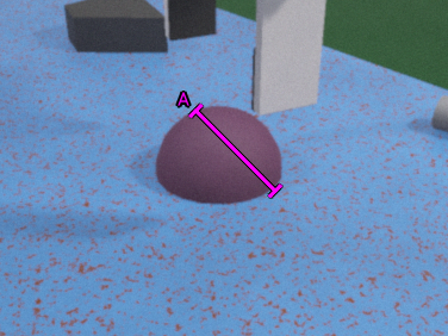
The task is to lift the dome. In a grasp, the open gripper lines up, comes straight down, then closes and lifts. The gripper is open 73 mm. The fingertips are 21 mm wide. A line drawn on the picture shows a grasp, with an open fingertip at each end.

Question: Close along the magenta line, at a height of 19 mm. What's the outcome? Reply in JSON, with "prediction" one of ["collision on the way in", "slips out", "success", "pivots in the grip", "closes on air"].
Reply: {"prediction": "slips out"}
